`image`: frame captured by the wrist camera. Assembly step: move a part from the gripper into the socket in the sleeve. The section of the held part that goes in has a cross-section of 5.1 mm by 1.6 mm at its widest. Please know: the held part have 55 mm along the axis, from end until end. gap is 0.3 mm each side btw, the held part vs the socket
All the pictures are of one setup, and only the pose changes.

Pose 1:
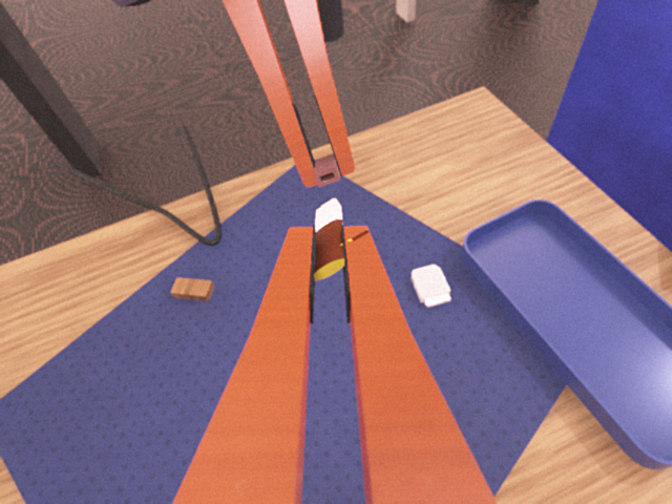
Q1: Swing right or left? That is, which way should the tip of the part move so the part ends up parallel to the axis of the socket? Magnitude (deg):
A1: Left, 0.3°
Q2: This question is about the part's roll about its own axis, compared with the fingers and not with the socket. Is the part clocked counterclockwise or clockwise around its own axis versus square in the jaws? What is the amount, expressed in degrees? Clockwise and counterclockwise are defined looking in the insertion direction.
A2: Counterclockwise, 31.3°
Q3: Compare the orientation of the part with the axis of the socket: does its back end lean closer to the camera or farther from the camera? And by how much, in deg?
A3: Closer, 3.9°
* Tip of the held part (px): (328, 204)
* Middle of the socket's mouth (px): (327, 177)

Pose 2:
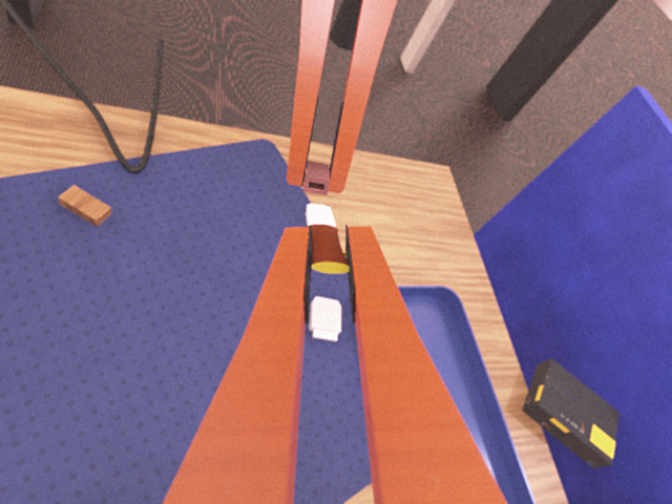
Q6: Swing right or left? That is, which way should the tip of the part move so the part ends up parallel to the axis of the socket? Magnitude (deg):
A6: Right, 4.1°
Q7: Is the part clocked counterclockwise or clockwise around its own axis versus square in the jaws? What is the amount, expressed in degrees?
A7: Clockwise, 7.6°
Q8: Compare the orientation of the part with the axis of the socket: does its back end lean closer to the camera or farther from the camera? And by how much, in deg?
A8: Closer, 5.6°
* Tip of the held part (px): (316, 206)
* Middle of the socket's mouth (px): (316, 186)

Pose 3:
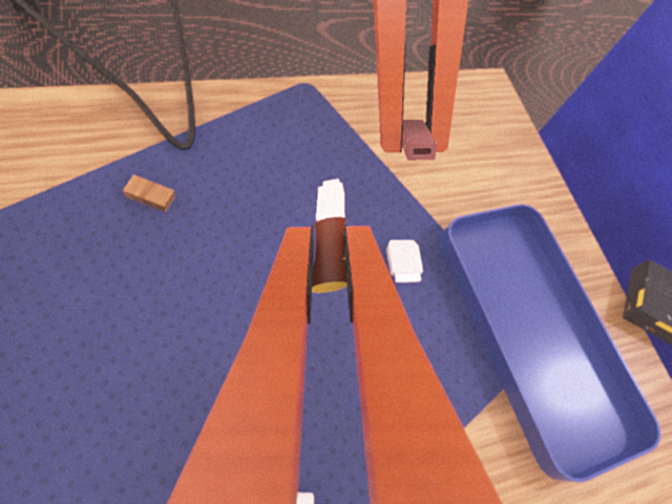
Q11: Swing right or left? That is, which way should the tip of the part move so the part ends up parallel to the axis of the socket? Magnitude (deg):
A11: Left, 1.6°
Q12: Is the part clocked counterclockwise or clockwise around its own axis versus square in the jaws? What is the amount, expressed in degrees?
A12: Counterclockwise, 11.9°
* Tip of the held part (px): (331, 182)
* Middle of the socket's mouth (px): (421, 152)

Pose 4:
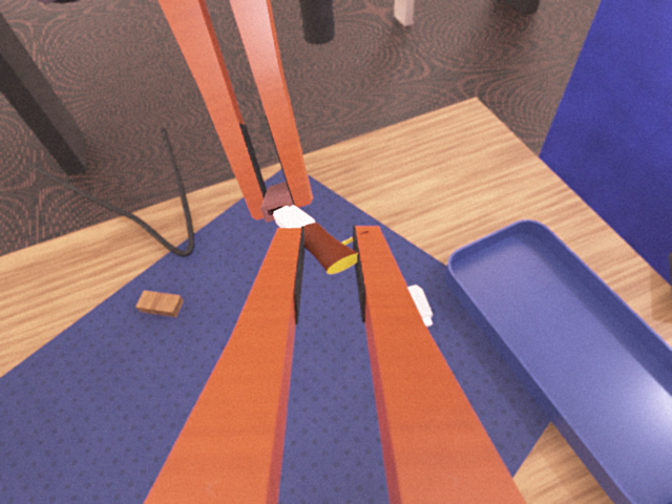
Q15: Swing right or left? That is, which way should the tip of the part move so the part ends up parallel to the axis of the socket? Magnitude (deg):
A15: Right, 18.0°
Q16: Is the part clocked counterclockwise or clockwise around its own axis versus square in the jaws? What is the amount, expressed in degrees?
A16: Counterclockwise, 18.9°
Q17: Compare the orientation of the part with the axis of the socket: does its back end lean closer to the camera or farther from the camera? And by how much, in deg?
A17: Closer, 12.8°
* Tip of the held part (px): (281, 210)
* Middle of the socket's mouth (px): (275, 211)

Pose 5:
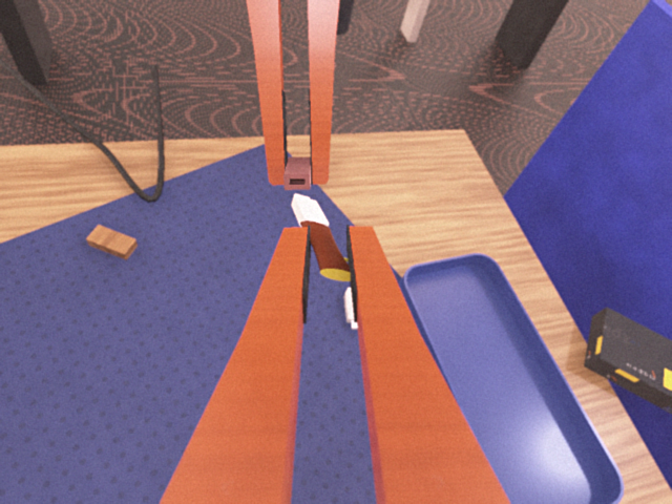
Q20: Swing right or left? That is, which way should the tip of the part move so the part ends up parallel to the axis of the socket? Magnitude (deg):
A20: Right, 11.5°
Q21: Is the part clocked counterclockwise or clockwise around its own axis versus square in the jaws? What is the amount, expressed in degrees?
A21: Clockwise, 19.9°
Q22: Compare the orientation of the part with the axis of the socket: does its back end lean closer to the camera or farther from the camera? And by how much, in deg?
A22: Closer, 2.8°
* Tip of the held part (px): (301, 197)
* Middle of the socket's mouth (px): (296, 182)

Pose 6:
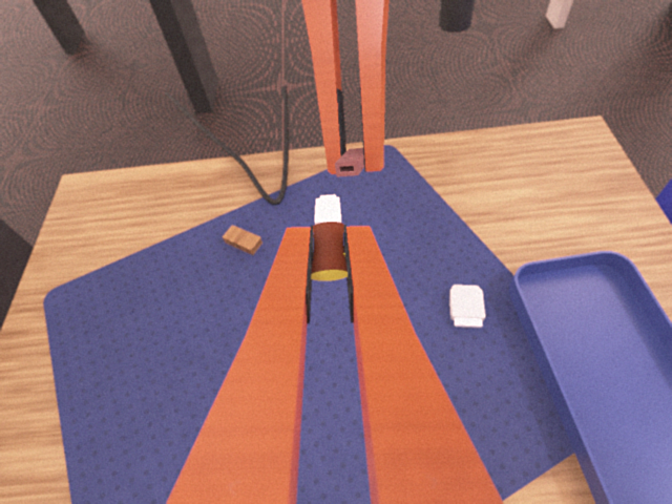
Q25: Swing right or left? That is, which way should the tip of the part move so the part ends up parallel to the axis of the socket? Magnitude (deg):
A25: Right, 16.4°
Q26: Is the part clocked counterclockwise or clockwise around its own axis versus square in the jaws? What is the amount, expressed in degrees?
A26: Counterclockwise, 3.5°
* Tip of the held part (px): (327, 197)
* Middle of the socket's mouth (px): (346, 169)
